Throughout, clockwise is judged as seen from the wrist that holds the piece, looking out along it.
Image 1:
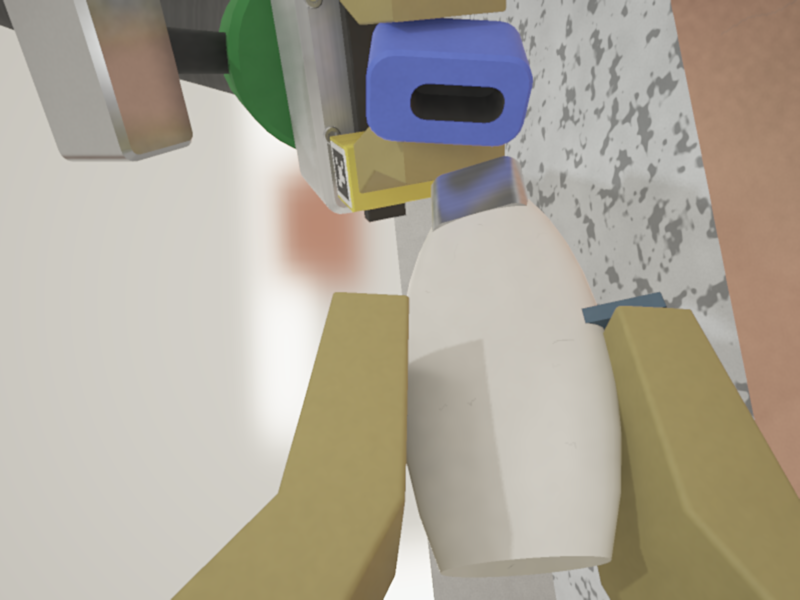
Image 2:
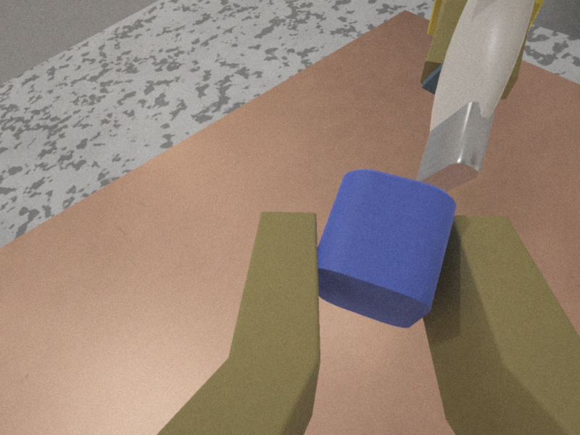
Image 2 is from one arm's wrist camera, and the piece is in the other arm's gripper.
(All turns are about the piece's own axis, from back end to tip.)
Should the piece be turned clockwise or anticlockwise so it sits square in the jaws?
Clockwise
